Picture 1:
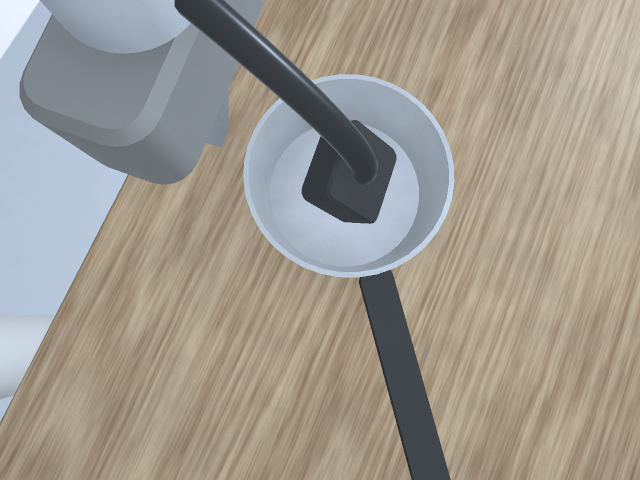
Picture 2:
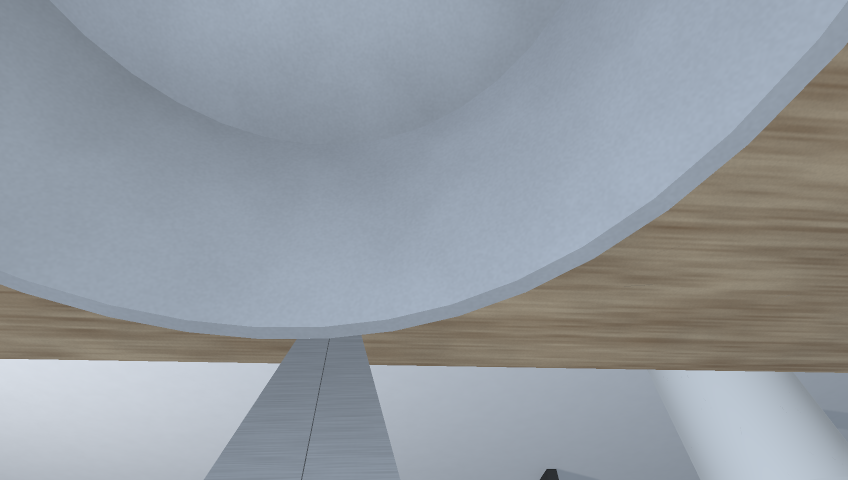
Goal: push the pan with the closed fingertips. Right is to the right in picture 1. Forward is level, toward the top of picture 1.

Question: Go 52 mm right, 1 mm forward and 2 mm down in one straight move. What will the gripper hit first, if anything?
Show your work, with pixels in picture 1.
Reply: Path of the gripper's tip: (220, 137) to (290, 136)
Height above the table: 34 mm to 32 mm
After 24 mm, a finger hits the pan at (248, 144).
Answer: The pan
